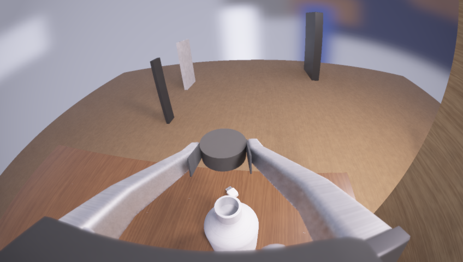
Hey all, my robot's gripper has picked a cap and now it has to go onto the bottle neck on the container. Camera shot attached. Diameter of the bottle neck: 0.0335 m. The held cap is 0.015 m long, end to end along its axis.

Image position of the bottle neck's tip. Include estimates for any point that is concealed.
[227, 206]
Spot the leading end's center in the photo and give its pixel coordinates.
[223, 155]
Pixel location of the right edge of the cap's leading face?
[245, 152]
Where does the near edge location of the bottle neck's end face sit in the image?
[229, 217]
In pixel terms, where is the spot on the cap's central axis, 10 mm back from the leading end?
[223, 146]
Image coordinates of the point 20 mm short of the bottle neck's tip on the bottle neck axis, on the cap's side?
[225, 197]
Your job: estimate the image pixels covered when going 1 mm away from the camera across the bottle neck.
0.7
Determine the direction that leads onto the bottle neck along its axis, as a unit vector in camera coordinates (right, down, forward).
[0.08, 0.81, 0.58]
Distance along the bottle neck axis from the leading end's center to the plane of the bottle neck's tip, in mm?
88 mm
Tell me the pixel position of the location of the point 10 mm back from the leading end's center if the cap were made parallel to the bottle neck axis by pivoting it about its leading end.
[222, 146]
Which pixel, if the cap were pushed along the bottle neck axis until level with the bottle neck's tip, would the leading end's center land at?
[231, 208]
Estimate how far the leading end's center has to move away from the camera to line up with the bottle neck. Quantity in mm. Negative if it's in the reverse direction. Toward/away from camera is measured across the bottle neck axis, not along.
4
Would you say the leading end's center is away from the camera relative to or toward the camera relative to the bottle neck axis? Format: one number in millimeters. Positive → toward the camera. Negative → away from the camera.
4
